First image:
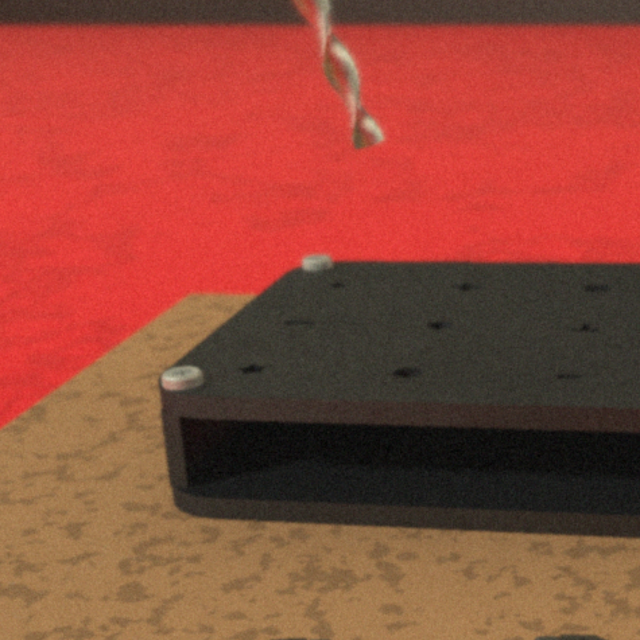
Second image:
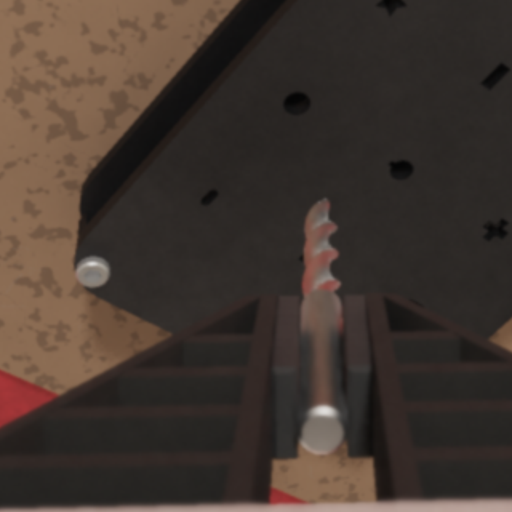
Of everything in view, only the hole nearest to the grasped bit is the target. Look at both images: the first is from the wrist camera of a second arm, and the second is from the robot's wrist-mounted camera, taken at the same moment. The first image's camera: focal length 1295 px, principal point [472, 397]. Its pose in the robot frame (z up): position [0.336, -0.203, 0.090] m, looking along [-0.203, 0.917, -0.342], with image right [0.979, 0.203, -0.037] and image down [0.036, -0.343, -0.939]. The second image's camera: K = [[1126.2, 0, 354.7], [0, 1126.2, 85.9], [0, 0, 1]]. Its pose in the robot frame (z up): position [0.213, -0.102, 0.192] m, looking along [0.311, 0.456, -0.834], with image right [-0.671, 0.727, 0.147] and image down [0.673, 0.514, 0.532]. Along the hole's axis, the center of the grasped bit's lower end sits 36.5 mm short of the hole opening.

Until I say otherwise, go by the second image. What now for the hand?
Swing the grasped bit's rear end 3° right and 23° away from the camera, pivoting on its leading end. Move the grasped bit 4 mm away from the camera. Then push it straight in.
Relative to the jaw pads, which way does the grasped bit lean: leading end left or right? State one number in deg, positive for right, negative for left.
0
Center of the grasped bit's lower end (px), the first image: [369, 143]
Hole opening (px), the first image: [407, 372]
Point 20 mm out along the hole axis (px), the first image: [400, 248]
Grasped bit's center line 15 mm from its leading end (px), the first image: [331, 50]
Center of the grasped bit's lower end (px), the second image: [320, 213]
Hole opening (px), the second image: [296, 103]
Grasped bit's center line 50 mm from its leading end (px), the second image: [321, 349]
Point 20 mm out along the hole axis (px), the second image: [309, 170]
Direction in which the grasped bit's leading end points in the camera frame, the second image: [-0.03, -0.18, 0.98]
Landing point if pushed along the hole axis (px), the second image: [295, 83]
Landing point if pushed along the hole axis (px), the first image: [384, 378]
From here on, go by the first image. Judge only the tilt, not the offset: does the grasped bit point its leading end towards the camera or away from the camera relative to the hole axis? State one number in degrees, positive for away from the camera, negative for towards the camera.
16
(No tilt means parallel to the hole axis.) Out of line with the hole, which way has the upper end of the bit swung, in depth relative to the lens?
Toward the lens
